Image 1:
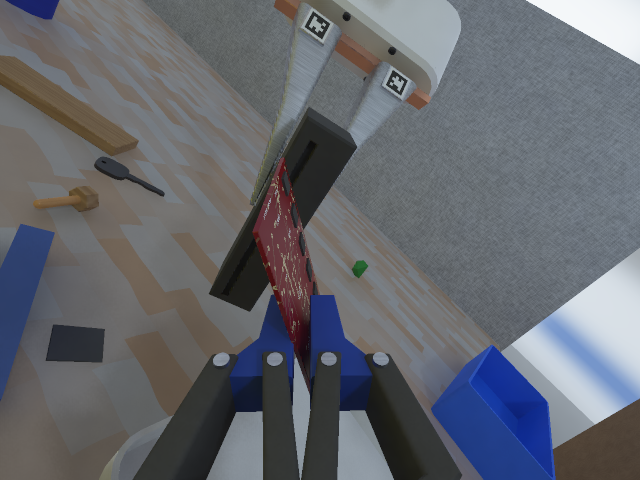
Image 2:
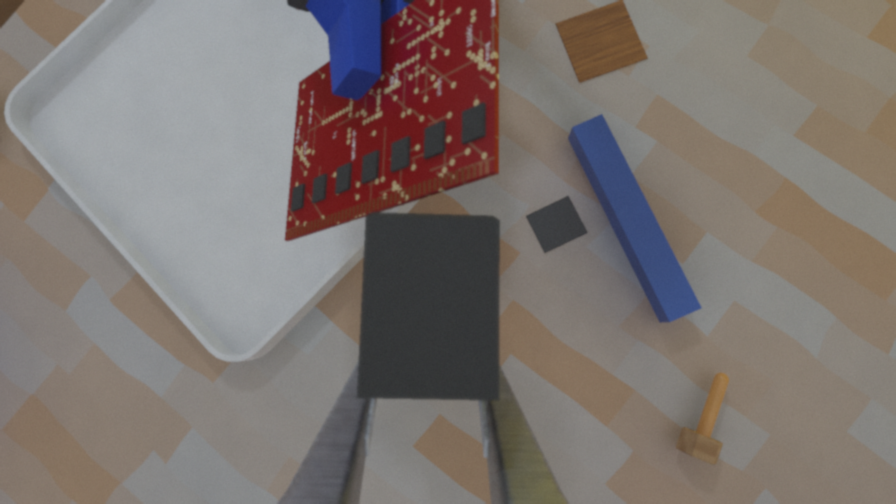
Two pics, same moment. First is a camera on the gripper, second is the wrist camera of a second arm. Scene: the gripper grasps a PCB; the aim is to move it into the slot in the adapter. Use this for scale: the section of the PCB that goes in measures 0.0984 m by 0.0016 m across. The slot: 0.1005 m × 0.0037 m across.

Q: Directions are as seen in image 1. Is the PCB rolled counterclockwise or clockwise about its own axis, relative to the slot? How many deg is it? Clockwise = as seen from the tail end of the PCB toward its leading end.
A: counterclockwise, 43°
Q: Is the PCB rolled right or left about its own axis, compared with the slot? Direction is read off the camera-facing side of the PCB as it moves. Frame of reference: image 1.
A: left
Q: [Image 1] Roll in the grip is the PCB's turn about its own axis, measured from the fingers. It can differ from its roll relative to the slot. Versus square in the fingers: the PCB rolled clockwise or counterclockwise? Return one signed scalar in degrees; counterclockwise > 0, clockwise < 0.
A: 13
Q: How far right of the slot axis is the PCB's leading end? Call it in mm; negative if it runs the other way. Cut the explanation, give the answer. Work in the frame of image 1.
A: 23.9
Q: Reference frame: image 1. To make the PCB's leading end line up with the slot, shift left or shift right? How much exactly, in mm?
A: left, 23.9 mm
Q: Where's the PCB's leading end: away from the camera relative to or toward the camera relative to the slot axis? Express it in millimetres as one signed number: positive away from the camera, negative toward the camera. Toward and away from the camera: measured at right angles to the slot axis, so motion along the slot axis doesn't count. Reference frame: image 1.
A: 3.8
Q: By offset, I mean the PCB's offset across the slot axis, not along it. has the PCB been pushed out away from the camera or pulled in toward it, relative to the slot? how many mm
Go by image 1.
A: pushed out away from the camera, 3.8 mm
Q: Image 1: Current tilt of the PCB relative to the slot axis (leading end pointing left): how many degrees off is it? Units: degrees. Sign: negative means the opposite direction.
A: -1
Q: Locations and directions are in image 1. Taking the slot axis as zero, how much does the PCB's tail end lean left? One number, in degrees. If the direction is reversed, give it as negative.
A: 1
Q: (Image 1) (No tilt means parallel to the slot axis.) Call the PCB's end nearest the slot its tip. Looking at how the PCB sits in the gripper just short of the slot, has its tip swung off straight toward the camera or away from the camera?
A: Its tip has swung 3° toward the camera.
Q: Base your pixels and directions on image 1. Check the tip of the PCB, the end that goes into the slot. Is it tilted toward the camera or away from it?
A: Toward the camera
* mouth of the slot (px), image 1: (263, 228)
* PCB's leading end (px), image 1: (307, 254)
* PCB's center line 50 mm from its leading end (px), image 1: (302, 330)
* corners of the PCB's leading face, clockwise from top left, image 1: (282, 163), (285, 163), (327, 321), (324, 322)
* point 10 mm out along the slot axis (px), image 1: (261, 237)
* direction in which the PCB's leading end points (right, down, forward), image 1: [0.02, -0.51, 0.86]
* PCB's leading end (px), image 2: (369, 214)
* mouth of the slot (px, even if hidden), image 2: (448, 261)
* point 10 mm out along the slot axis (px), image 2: (448, 229)
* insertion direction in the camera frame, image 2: [-0.02, 0.98, -0.18]
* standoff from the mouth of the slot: 12.6 mm
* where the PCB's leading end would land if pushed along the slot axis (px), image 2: (367, 256)
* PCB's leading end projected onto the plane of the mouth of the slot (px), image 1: (308, 241)
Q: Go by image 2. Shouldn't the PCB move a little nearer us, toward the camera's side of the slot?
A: No
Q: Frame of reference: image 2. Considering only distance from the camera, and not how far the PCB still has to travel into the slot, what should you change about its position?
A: Move it farther from the camera
